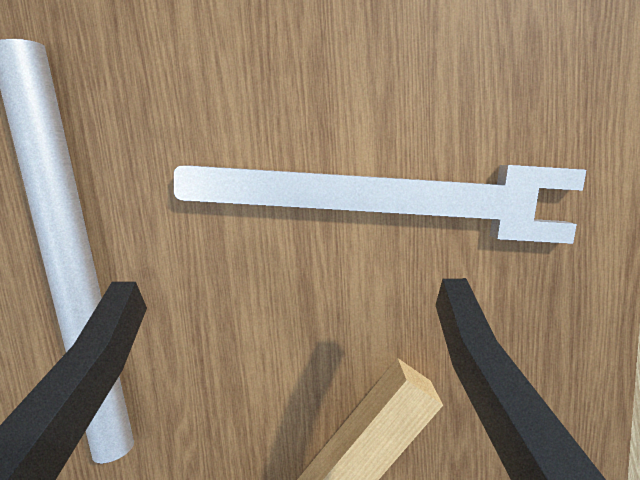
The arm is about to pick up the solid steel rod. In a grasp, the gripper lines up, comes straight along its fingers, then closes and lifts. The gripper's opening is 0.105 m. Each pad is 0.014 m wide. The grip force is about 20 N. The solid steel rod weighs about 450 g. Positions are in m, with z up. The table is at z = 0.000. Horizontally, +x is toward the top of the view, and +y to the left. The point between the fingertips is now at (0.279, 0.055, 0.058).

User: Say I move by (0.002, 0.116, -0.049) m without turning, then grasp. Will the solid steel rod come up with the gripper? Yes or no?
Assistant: Yes
